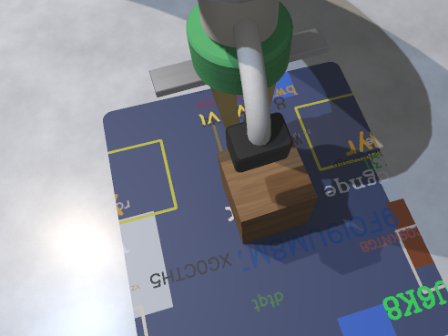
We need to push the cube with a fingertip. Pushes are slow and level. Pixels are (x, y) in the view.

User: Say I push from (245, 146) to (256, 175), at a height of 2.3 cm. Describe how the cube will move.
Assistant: It slides along with almost no turn.
